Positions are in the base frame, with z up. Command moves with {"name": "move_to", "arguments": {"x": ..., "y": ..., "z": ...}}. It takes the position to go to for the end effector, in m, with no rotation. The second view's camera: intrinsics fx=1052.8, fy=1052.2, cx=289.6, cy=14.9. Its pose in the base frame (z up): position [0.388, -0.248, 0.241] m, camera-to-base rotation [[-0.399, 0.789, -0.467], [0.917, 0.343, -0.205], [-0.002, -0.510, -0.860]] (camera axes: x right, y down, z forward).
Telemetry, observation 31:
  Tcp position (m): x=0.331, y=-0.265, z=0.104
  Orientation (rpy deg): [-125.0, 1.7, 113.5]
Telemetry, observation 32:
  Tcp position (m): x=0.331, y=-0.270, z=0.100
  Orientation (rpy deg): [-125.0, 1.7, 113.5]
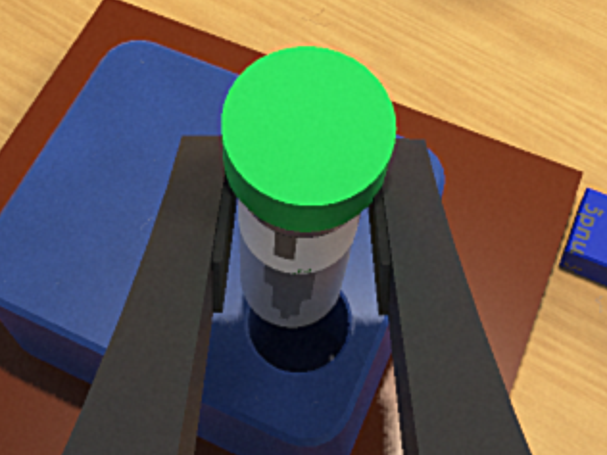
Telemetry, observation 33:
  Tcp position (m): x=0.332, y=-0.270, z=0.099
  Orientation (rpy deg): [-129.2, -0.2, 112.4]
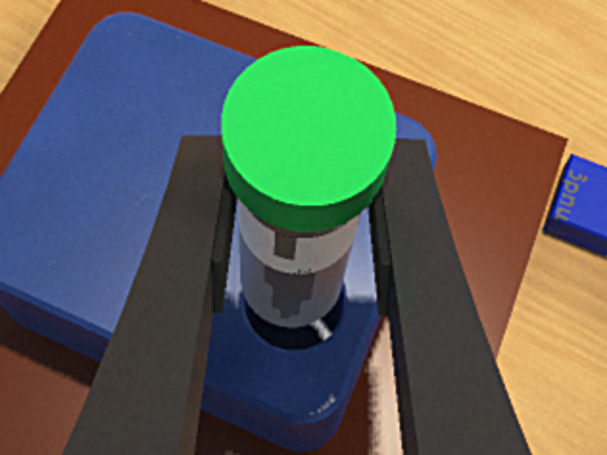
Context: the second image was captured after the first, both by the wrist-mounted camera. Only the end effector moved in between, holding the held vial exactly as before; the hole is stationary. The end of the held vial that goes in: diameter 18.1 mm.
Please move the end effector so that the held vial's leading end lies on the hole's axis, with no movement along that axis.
{"name": "move_to", "arguments": {"x": 0.333, "y": -0.269, "z": 0.099}}

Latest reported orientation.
[-129.2, -0.2, 112.4]

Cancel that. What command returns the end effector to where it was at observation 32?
{"name": "move_to", "arguments": {"x": 0.331, "y": -0.270, "z": 0.100}}

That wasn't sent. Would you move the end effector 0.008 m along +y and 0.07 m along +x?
{"name": "move_to", "arguments": {"x": 0.402, "y": -0.262, "z": 0.099}}
